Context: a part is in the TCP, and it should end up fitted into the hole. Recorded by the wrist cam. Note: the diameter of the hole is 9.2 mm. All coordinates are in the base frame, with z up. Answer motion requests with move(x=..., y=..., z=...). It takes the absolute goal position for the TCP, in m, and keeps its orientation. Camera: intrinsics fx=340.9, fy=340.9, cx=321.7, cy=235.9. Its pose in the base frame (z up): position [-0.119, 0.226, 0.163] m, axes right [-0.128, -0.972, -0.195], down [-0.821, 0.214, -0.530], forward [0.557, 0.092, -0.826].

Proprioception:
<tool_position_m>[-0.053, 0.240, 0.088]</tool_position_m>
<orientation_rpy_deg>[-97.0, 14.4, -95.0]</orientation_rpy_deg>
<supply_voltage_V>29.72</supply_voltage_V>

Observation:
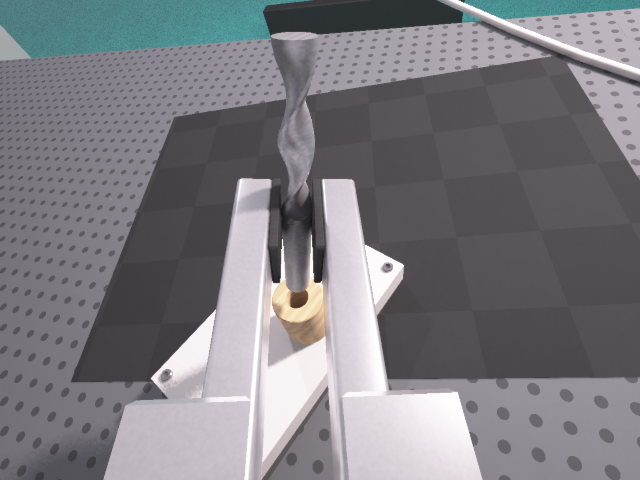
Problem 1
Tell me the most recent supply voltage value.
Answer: 29.72 V
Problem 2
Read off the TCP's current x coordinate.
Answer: -0.053 m
